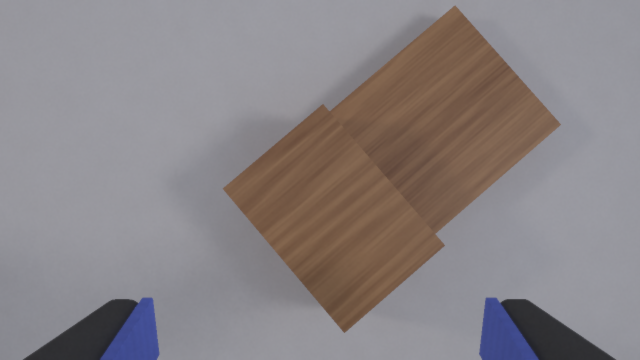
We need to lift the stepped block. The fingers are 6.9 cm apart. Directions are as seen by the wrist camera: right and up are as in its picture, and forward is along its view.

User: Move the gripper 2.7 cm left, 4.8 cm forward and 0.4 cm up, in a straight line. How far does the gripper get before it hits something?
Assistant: About 4.5 cm

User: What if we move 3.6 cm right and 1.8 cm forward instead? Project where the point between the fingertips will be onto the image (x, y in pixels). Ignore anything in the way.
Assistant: (463, 303)

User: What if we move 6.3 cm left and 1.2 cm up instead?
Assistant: (21, 267)

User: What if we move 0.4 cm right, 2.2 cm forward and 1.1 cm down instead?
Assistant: (335, 340)

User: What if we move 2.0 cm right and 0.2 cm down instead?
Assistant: (414, 334)

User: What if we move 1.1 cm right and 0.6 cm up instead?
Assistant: (370, 298)
